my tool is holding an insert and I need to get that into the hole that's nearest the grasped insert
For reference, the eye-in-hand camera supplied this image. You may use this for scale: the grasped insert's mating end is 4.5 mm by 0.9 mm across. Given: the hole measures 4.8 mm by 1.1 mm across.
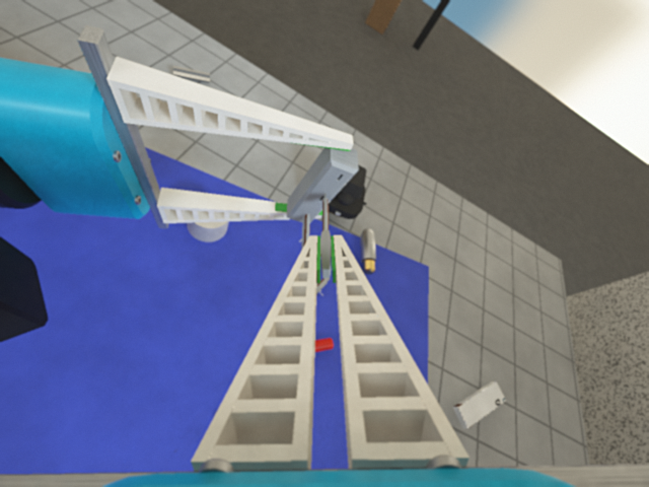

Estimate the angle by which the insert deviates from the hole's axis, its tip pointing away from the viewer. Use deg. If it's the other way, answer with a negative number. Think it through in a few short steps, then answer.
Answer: If it were straight, the insert would be seen about 52° from end-on
It's seen about 36° from end-on
Its tail end leans 52 - 36 = 16° toward the viewer, so its tip points away from the viewer
Answer: 16
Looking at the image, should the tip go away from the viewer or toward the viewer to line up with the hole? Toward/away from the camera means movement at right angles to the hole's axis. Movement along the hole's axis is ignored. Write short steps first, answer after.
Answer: Tip at [325, 196], hole at [321, 198]
Gap along the axis ≈ 0.8 mm
Pushed straight in, it lands at [325, 195]
Its miss has a component of 3.4 px toward the viewer
Scale that way ≈ 1.09 px/mm
Offset = 3.4 / 1.09 = 3.1 mm
Answer: Away
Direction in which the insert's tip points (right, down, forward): [0.00, -0.70, 0.71]
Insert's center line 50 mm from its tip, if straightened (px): [325, 278]
